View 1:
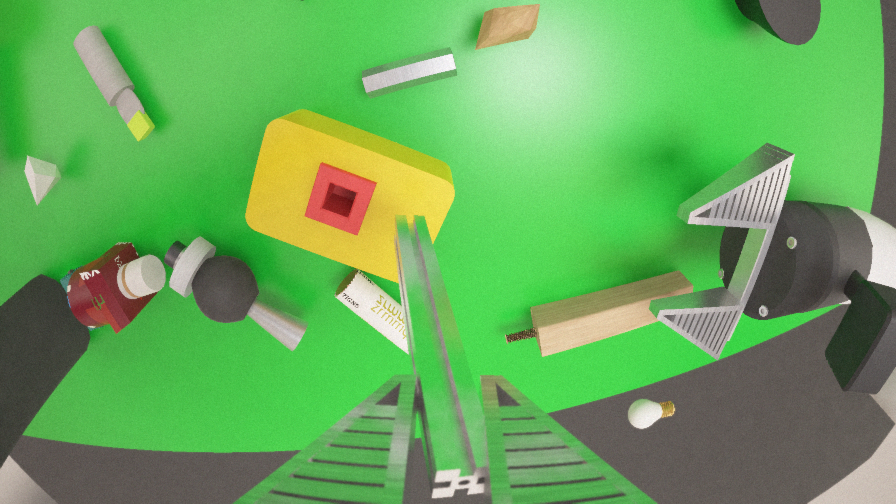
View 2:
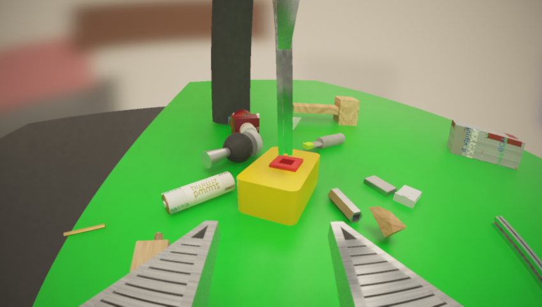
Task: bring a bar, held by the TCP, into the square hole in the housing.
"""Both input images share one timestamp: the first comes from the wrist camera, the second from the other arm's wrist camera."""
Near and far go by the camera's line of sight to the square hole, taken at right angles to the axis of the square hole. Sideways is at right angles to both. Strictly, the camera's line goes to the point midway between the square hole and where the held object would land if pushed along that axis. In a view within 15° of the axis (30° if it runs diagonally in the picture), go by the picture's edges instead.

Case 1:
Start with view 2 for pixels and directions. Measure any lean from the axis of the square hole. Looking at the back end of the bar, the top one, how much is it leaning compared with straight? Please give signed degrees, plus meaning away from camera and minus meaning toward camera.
-8°
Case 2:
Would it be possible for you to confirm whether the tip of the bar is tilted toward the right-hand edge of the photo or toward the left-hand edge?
It is tilted toward the right-hand edge.
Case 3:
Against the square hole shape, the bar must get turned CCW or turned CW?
CW
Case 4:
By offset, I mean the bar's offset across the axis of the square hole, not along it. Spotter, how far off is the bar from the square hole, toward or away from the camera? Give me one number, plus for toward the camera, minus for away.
+28.9 mm
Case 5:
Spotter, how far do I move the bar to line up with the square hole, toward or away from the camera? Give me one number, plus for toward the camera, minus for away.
-28.9 mm
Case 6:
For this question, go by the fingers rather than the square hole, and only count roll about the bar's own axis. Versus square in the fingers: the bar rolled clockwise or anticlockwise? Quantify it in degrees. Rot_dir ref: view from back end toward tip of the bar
6° clockwise
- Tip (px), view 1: (408, 228)
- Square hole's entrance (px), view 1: (338, 201)
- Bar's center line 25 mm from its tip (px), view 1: (416, 266)
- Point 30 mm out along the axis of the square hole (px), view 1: (319, 232)
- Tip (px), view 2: (285, 152)
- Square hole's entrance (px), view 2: (286, 161)
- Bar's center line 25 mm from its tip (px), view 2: (285, 119)
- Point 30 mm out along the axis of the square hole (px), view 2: (288, 127)
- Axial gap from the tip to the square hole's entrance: 19.5 mm
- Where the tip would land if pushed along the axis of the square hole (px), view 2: (284, 176)
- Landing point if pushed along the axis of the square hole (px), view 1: (411, 208)
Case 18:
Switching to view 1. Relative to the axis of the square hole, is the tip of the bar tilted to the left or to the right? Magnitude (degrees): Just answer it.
8° left
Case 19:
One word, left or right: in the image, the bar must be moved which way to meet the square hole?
left
